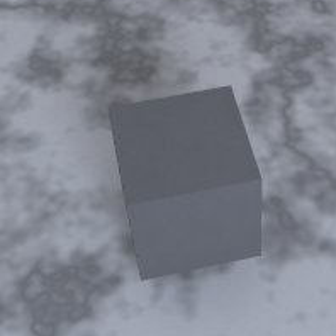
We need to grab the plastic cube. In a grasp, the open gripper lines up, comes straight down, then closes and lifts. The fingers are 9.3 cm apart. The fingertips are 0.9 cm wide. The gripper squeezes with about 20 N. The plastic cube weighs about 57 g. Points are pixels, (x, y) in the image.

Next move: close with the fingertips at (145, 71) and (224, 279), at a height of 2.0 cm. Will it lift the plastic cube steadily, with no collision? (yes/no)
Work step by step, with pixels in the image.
Way in: clear.
The fingers overlap it by 2.0 cm from their tips.
Width at the pads: 3.9 cm
Once gripped, the pads press on it head-on.
Weight: about 57 g
Center of mass: (185, 183), 0.1 cm horizontally from the middle of where it's gripped
The pads can hold that.
Answer: yes
